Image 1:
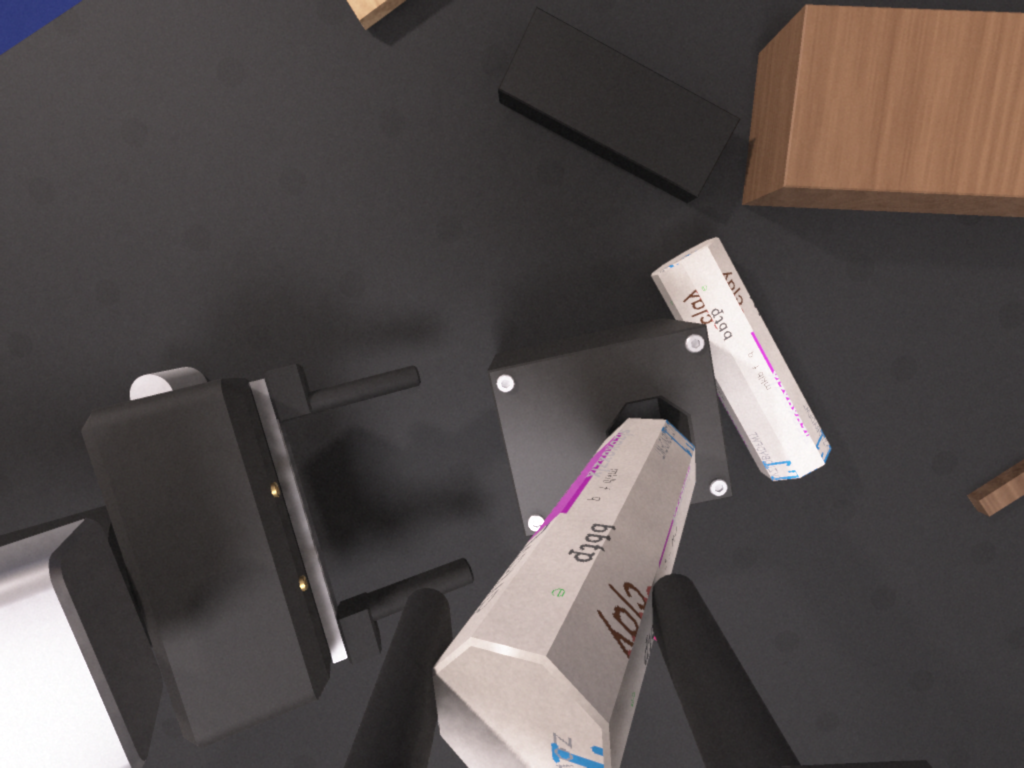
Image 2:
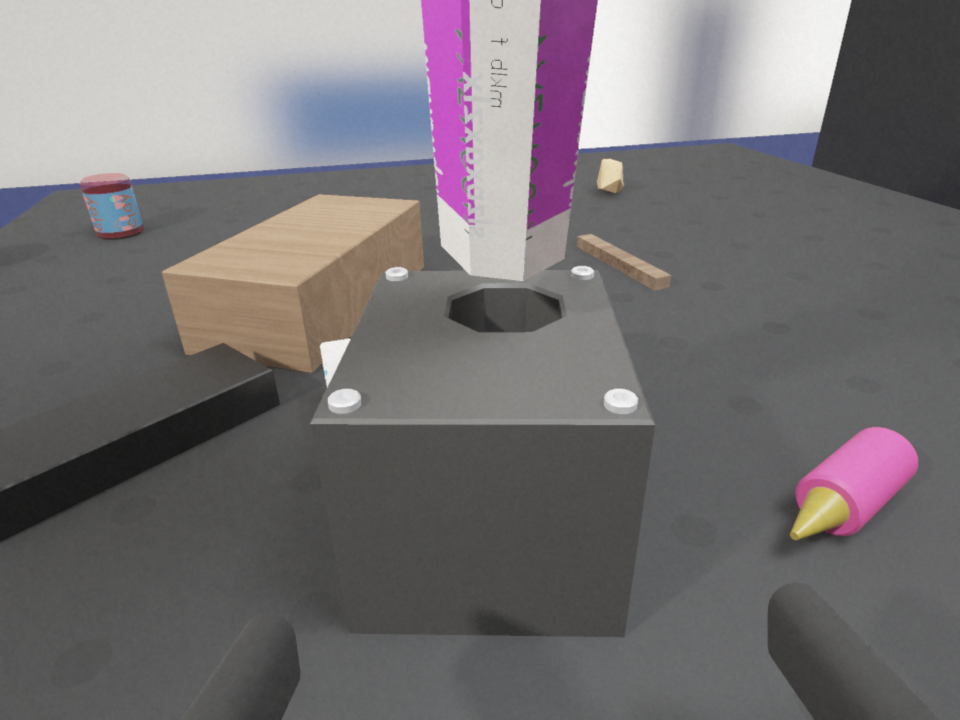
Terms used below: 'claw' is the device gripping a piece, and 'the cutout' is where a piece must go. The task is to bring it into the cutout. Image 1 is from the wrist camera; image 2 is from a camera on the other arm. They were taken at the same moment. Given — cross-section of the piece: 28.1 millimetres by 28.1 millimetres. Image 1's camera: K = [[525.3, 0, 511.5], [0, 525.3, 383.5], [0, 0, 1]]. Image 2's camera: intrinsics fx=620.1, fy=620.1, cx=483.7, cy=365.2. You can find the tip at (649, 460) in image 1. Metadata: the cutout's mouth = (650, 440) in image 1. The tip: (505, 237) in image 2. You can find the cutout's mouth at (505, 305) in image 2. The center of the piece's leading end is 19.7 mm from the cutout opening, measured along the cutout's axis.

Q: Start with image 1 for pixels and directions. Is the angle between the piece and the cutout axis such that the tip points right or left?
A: Right

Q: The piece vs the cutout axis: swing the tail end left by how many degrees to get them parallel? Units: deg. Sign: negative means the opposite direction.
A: -23

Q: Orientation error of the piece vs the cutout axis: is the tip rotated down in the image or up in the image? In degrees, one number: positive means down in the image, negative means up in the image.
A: -6

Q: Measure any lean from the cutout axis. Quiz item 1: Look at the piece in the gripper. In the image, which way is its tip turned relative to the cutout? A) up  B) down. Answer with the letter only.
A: A

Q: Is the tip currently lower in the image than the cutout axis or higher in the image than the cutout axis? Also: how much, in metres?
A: 0.001 m lower

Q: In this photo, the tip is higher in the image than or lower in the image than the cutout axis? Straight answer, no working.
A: Lower

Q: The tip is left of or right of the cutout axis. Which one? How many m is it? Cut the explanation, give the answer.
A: 0.005 m left

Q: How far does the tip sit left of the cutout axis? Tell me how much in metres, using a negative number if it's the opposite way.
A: 0.005

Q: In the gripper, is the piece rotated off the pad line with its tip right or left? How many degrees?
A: 24 degrees right
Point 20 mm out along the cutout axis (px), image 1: (665, 456)
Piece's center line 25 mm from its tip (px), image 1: (632, 493)
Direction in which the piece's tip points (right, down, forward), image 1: [0.42, -0.25, 0.87]
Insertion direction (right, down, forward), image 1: [0.02, -0.16, 0.99]
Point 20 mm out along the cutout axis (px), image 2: (505, 229)
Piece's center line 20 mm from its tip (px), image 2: (507, 164)
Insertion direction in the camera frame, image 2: [0.02, 0.87, 0.49]
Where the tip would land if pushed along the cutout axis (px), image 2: (505, 314)
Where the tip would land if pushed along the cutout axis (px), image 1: (636, 443)

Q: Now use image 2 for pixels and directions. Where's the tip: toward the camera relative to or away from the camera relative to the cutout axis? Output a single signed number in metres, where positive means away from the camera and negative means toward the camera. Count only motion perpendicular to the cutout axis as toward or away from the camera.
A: -0.005

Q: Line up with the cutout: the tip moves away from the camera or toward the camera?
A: Away

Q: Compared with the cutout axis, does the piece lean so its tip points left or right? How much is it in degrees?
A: 1 degree left
